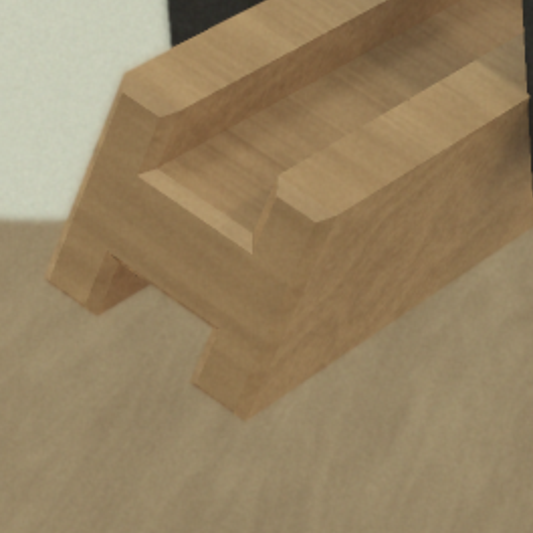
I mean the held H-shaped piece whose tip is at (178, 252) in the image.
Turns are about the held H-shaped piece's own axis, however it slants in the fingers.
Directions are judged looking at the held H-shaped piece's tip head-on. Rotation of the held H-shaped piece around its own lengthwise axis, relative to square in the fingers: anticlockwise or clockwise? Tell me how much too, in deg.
28.1° clockwise
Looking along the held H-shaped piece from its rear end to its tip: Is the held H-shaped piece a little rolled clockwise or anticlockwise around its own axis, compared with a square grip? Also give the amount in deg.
28.1° anticlockwise
